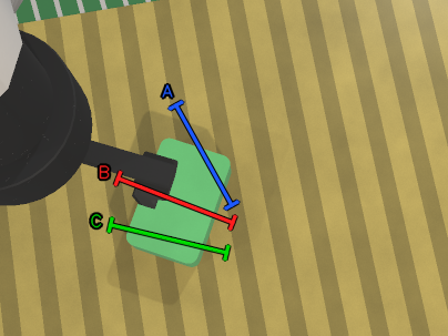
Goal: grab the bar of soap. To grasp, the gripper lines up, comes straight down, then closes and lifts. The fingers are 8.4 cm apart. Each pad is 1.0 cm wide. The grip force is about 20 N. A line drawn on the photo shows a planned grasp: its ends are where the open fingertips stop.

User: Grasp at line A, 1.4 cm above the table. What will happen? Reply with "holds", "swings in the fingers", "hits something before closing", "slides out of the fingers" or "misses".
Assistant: slides out of the fingers
